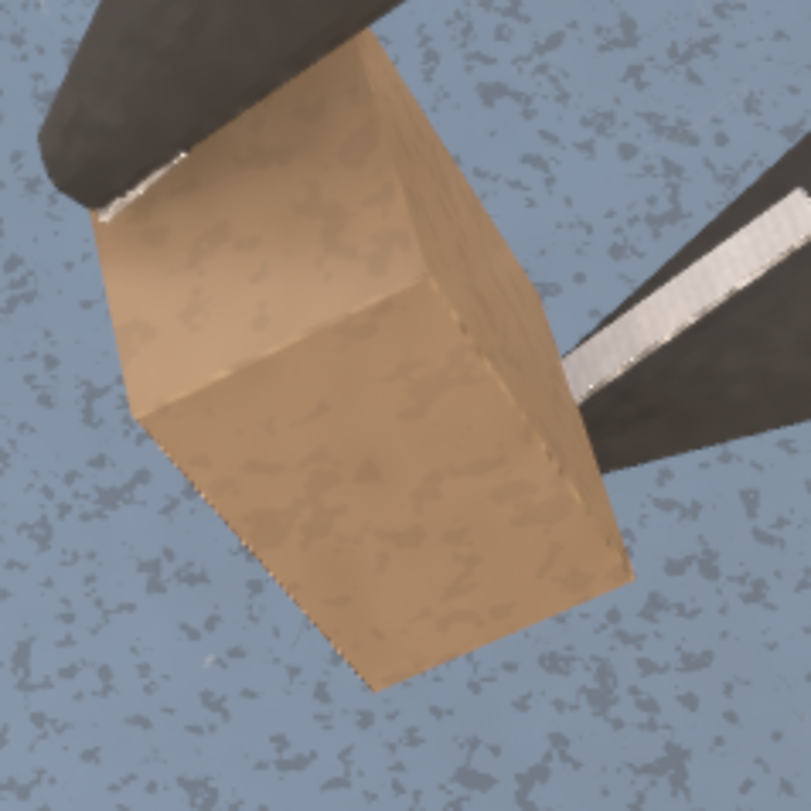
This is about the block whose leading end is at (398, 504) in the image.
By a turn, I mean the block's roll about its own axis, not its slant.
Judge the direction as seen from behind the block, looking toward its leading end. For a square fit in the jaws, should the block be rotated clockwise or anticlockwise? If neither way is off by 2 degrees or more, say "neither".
Clockwise
